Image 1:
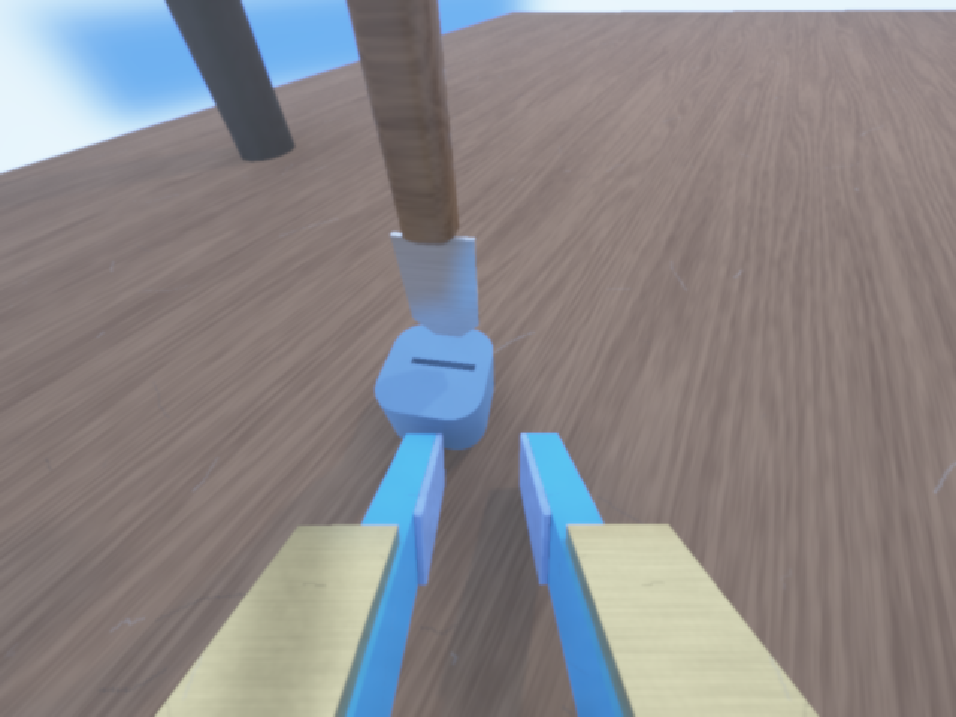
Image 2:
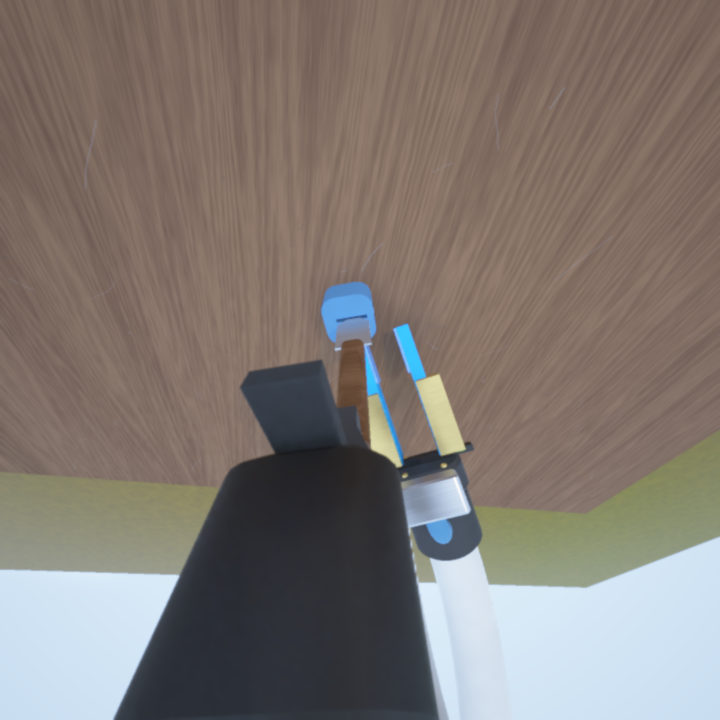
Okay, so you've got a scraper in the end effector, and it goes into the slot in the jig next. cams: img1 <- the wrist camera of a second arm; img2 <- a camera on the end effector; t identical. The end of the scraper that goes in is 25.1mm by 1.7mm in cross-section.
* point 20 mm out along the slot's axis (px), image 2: (351, 330)
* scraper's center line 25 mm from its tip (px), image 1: (439, 281)
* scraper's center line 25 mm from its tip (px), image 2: (353, 334)
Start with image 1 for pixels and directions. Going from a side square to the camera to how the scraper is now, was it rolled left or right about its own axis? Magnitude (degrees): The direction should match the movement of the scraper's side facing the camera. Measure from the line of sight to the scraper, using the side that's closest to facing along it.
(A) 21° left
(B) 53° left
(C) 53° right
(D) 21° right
A
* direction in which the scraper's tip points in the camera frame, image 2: [-0.02, -0.58, 0.81]
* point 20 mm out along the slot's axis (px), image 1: (434, 330)
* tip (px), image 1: (448, 334)
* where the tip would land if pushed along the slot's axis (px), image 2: (353, 312)
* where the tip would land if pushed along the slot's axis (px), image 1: (451, 354)
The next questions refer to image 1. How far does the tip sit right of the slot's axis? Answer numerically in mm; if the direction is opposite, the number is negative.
4.5
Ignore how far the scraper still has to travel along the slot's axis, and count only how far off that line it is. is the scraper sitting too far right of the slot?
yes
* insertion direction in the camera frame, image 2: [-0.02, -0.61, 0.80]
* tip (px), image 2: (353, 319)
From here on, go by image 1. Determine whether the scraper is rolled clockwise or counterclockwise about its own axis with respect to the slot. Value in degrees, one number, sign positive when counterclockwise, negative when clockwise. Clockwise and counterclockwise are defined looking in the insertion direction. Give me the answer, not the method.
0
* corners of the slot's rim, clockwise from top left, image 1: (412, 357), (475, 364), (474, 371), (410, 363)
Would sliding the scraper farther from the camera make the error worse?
Yes
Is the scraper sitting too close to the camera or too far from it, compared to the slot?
Too far
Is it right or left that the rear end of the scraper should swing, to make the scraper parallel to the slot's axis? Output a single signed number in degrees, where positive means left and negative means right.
1
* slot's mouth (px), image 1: (442, 364)
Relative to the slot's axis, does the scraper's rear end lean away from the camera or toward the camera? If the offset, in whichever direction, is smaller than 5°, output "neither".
neither
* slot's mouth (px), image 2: (351, 318)
